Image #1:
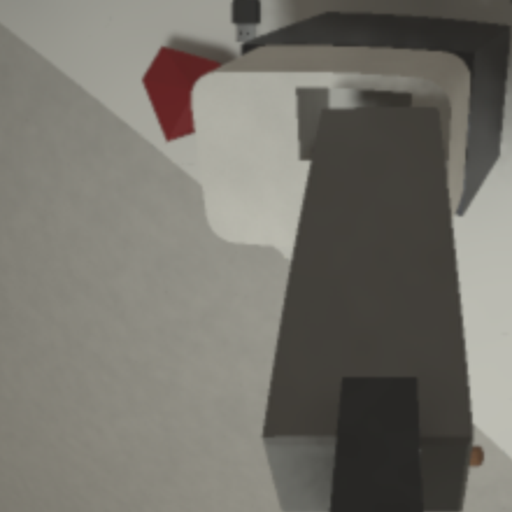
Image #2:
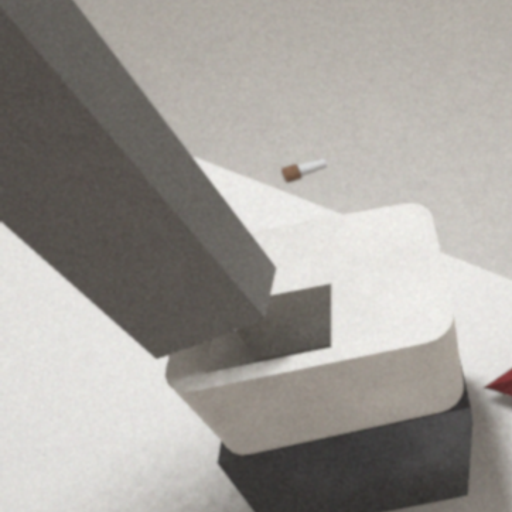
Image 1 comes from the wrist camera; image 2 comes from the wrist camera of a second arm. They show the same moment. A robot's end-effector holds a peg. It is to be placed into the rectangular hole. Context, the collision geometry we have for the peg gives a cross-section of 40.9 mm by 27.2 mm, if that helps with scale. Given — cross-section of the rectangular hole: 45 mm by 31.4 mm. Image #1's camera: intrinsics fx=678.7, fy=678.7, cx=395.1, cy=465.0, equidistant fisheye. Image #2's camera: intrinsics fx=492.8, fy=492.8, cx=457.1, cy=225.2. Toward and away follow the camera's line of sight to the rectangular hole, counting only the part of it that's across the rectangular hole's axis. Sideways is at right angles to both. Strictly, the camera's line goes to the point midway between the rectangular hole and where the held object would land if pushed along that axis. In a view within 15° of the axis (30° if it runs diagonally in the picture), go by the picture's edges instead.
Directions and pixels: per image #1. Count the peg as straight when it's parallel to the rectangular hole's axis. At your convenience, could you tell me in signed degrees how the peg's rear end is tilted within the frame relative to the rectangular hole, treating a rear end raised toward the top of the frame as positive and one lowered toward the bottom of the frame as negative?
-8°
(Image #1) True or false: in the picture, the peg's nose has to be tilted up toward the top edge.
False
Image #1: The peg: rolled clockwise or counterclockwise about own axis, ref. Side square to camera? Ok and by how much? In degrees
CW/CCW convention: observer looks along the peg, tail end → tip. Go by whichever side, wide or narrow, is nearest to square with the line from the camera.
Counterclockwise, 3°
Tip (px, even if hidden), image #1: (380, 138)
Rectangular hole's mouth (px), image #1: (352, 127)
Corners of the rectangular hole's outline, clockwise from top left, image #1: (295, 86), (411, 92), (409, 169), (299, 160)
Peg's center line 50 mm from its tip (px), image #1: (377, 211)
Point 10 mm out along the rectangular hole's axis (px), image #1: (345, 134)
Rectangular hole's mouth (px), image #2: (272, 325)
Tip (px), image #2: (221, 313)
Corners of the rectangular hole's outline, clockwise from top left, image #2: (219, 304), (331, 283), (332, 347), (204, 373)
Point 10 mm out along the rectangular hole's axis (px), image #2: (263, 309)
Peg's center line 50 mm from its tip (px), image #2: (123, 205)
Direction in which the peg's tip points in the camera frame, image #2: [0.33, 0.75, 0.57]
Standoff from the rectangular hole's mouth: 12.5 mm
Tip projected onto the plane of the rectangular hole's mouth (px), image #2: (235, 333)
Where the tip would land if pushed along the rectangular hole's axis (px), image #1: (388, 129)
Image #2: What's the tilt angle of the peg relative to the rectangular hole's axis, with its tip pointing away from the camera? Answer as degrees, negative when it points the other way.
-14
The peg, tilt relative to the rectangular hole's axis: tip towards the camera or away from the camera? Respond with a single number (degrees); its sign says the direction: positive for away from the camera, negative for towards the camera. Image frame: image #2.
-14
